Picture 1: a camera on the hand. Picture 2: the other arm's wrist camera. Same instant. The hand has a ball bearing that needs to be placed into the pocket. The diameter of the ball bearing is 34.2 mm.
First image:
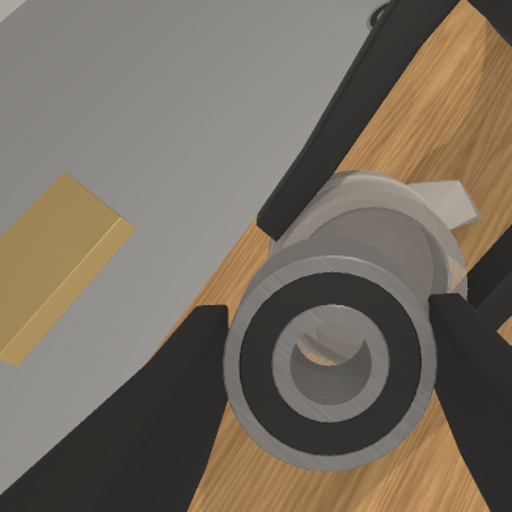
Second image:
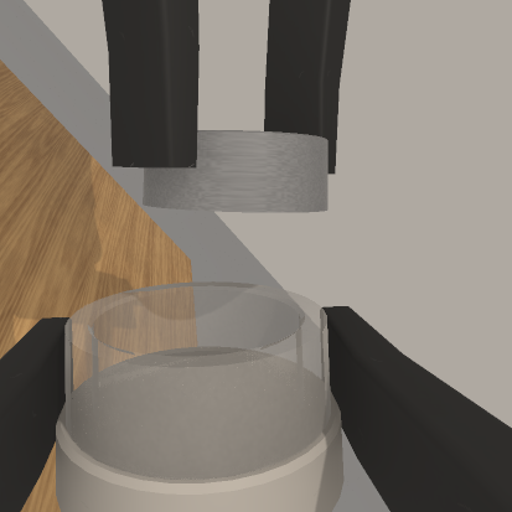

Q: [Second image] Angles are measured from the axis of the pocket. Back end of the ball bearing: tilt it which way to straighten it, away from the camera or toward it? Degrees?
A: Toward the camera, 3°
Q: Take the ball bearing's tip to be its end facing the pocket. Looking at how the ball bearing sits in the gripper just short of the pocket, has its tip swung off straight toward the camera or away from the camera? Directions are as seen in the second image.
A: Its tip has swung 3° toward the camera.
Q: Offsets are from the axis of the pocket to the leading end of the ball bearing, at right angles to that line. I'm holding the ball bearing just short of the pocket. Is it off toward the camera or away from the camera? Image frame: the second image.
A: It's off away from the camera.
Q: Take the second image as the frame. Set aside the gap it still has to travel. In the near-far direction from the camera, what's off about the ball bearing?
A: It's too far from the camera.
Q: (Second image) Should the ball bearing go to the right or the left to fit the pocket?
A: It should go to the left.
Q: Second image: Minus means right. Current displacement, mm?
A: -7.2 mm
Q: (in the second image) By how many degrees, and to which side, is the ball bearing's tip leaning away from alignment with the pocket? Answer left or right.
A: 3 degrees, left
